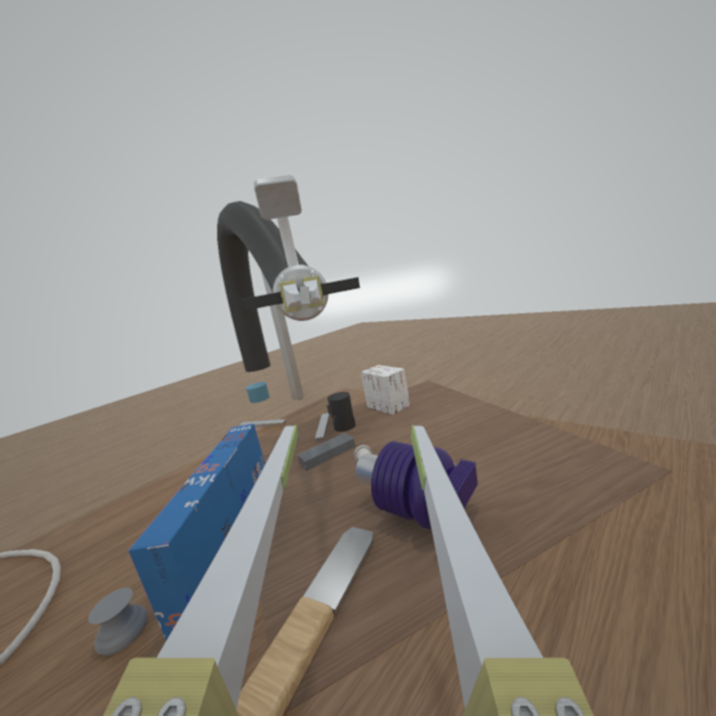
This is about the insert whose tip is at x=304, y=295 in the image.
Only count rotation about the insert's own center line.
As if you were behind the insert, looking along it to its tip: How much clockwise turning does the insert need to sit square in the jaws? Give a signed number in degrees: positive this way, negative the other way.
8.8

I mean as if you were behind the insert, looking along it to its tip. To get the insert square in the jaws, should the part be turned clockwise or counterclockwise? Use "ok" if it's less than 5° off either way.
clockwise

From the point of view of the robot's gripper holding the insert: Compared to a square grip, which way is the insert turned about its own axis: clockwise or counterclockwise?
counterclockwise
